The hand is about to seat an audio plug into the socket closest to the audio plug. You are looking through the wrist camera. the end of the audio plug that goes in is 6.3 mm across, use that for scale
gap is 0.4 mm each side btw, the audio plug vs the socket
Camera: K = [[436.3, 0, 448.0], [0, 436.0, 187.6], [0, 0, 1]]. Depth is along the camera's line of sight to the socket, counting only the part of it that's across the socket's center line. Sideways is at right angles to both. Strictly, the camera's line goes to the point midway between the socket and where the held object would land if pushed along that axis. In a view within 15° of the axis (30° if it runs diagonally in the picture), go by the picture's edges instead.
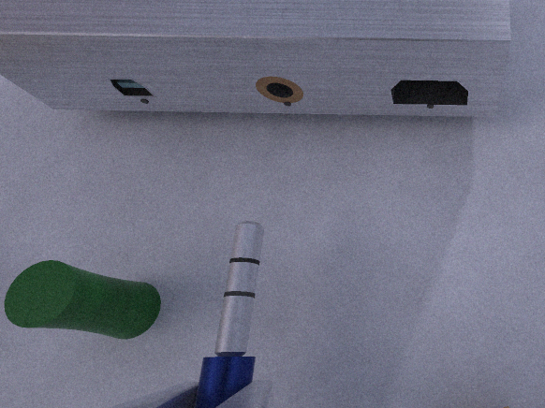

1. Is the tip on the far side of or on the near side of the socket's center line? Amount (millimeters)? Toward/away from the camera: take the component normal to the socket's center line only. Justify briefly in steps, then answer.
Tip at [250, 223], socket at [279, 90]
Gap along the axis ≈ 39.4 mm
Pushed straight in, it lands at [277, 87]
Its miss has a component of 2.7 px to the near side
Scale that way ≈ 1.94 px/mm
Offset = 2.7 / 1.94 = 1.4 mm
So: Near side, 1.4 mm

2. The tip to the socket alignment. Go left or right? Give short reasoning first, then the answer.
Tip at [250, 223], socket at [279, 90]
Gap along the axis ≈ 39.4 mm
Pushed straight in, it lands at [277, 87]
Its miss has a component of 2.9 px left
Scale that way ≈ 3.93 px/mm
Offset = 2.9 / 3.93 = 0.7 mm
So: Right

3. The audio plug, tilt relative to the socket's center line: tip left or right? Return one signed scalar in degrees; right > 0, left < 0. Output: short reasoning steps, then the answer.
Tip at [250, 223]
30 mm back along its center line: [230, 357]
If it were straight, that would be at [224, 357]
The difference has a component of 5.5 px right
At about 5.13 px/mm, that's 5.5 / 5.13 = 1.1 mm
Its rear end leans asin(1.1 / 30) = 2° that way, so its tip points left
So: -2

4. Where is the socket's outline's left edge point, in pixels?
[266, 86]

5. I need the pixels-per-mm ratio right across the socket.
3.9

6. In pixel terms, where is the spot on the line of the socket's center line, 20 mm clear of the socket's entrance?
[267, 154]

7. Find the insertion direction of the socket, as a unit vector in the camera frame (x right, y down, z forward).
[0.02, -0.93, 0.38]

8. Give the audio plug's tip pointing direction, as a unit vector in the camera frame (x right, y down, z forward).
[-0.02, -0.92, 0.38]
